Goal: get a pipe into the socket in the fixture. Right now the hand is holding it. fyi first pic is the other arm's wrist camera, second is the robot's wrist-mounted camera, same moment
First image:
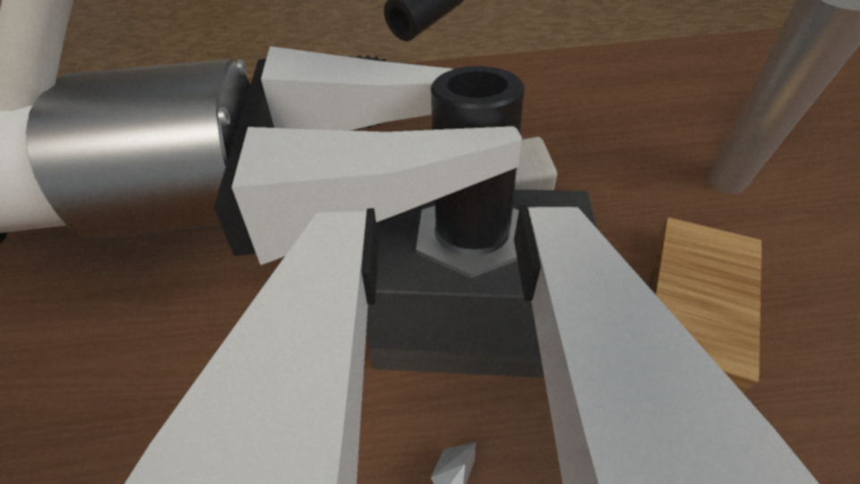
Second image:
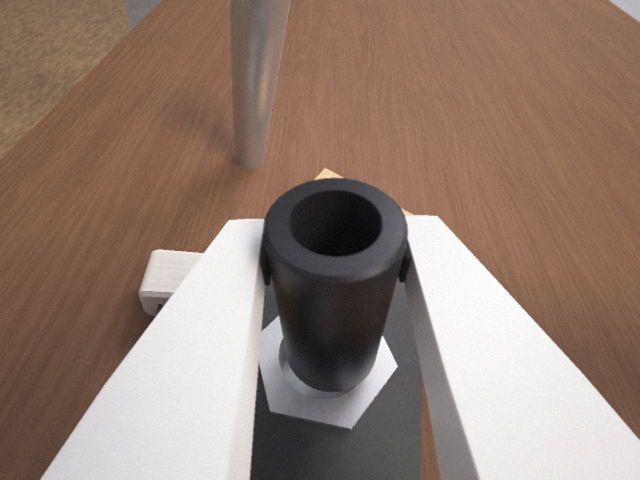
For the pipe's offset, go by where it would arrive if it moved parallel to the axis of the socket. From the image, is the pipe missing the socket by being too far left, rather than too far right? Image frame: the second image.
No
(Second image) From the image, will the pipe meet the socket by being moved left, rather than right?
Yes
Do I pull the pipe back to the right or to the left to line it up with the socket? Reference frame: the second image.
left
